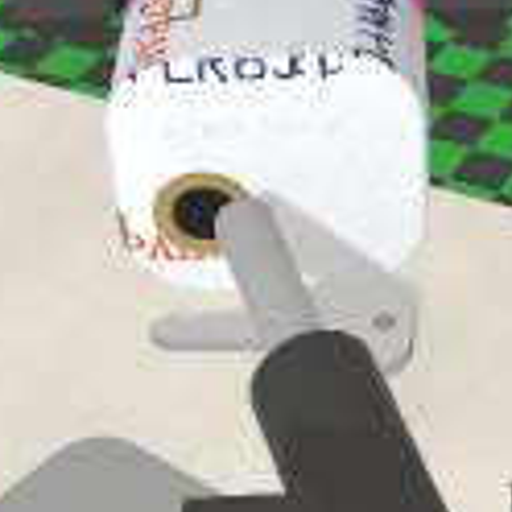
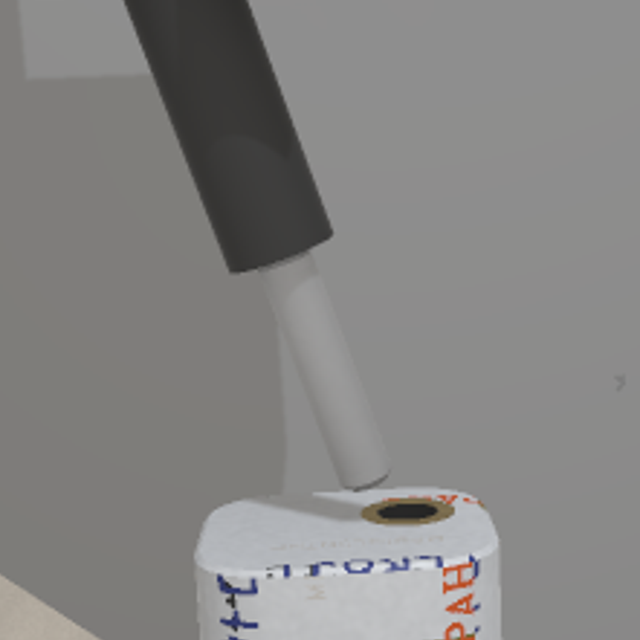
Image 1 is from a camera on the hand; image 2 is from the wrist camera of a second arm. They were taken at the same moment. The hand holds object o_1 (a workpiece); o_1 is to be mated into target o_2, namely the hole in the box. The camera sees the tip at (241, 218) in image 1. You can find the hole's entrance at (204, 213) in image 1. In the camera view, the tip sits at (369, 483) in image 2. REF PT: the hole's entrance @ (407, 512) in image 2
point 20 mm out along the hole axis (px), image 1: (179, 414)
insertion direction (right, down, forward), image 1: [-0.04, -0.57, 0.82]
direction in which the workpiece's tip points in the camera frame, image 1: [-0.34, -0.51, 0.79]
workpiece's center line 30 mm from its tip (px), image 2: (219, 89)
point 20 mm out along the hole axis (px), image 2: (396, 244)
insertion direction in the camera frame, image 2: [0.04, 0.98, 0.19]
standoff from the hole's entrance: 3 mm
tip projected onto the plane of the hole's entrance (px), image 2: (370, 520)
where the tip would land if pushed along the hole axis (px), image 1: (244, 192)
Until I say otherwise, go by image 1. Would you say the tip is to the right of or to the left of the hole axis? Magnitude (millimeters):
right, 2 mm
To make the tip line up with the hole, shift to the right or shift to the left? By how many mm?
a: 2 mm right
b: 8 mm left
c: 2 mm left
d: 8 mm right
c
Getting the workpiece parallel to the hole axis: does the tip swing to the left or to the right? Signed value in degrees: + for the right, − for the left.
17
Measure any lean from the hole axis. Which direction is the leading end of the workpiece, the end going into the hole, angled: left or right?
left
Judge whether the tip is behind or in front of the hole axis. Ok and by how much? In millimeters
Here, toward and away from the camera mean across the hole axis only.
in front, 2 mm
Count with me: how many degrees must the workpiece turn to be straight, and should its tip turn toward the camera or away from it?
5 degrees, toward the camera.
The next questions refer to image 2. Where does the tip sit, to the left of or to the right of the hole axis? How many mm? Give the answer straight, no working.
left, 3 mm
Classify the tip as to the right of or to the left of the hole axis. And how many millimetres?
left, 3 mm
